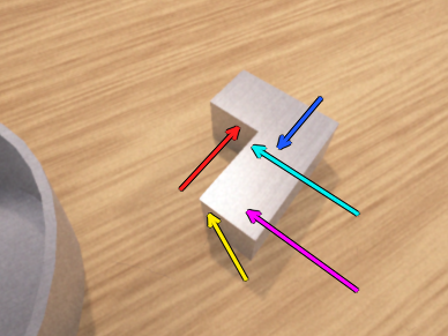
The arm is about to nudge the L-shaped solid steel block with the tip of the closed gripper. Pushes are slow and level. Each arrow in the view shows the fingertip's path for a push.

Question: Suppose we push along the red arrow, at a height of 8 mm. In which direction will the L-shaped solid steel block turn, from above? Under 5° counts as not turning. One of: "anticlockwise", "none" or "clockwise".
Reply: clockwise
